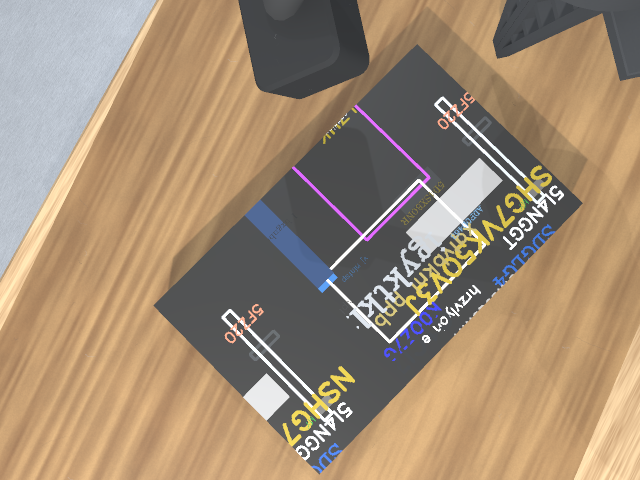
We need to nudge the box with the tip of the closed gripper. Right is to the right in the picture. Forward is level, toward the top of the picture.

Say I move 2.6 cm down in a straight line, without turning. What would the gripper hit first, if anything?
The table
